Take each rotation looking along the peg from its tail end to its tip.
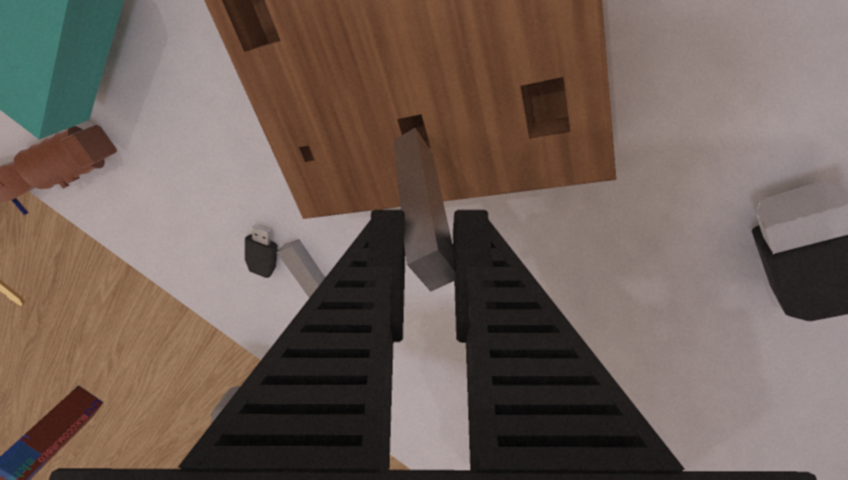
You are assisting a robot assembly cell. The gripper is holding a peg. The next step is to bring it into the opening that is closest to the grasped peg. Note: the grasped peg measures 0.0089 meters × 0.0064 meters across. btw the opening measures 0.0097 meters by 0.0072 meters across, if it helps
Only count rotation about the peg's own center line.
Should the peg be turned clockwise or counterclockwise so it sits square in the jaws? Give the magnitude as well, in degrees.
Clockwise, 29 degrees
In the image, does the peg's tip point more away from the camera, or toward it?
Away
